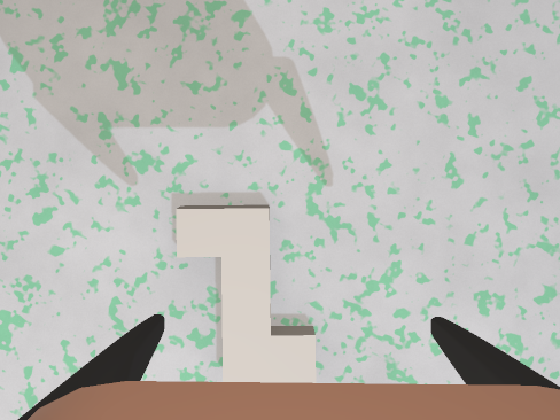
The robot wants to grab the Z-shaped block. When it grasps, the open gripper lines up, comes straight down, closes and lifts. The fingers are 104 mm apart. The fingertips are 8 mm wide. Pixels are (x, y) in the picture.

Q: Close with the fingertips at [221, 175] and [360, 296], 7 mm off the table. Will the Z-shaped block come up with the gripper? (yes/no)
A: no
